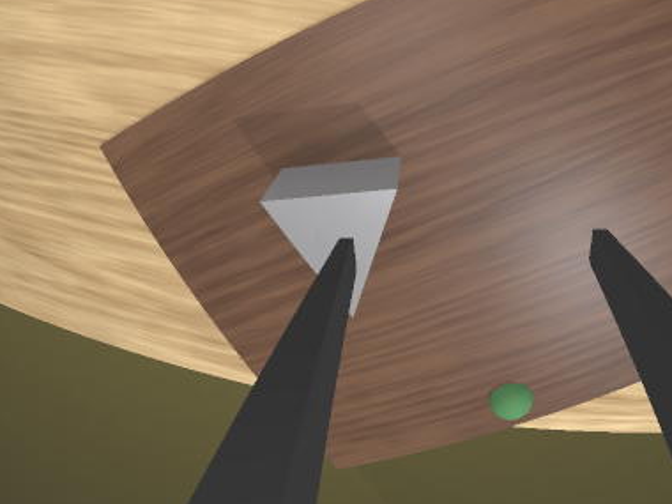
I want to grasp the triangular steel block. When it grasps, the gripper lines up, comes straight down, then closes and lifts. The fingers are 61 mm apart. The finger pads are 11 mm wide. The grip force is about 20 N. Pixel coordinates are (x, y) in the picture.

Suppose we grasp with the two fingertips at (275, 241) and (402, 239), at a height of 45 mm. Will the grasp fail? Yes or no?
Yes
